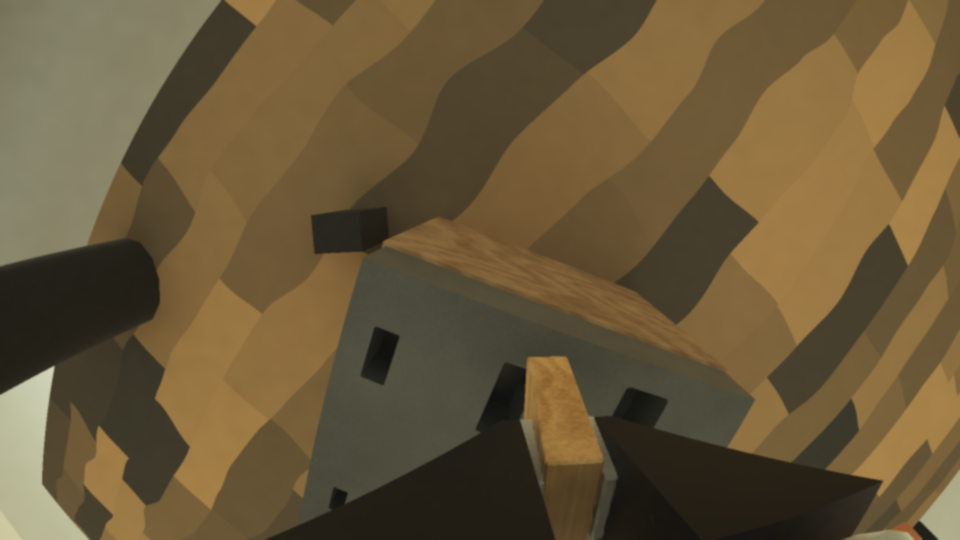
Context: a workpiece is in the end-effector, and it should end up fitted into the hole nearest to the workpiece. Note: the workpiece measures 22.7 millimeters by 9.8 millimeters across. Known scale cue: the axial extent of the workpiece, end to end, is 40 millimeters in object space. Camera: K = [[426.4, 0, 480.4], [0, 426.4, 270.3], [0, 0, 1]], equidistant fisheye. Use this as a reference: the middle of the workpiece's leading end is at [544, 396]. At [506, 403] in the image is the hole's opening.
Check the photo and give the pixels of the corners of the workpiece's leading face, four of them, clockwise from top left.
[528, 357], [565, 357], [558, 430], [524, 431]

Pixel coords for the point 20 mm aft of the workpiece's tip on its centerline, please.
[554, 443]

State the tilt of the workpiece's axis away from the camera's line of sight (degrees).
31.9

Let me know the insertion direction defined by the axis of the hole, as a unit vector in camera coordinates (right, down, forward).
[0.05, -0.19, 0.98]

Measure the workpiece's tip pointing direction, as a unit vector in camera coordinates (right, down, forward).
[0.02, -0.25, 0.97]

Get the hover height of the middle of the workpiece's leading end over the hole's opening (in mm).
8.8

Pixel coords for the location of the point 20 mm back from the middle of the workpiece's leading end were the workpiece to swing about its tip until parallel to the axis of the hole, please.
[552, 439]

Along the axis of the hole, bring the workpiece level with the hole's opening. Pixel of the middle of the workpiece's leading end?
[541, 381]

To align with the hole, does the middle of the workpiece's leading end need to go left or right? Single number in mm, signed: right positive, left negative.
-10.0

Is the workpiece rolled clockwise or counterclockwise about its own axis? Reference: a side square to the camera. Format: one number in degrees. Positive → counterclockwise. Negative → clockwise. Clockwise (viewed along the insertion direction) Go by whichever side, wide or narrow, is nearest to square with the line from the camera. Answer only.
-13.9

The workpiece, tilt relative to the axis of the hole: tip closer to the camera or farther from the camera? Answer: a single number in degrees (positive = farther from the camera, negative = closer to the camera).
-3.5

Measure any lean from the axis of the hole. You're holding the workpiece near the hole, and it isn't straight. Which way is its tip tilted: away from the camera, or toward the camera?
toward

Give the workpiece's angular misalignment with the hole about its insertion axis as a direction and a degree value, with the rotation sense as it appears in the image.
anticlockwise 20.3 deg

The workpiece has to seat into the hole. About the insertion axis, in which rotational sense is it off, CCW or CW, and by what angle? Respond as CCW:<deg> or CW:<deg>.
CCW:20.3

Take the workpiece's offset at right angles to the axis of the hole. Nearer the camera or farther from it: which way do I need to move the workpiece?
Farther from it.

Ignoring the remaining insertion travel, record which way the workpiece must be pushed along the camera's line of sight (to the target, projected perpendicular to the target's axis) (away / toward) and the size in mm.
Away, 5.8 mm

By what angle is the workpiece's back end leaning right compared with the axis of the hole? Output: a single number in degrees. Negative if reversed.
1.1

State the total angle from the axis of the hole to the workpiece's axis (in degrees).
3.7
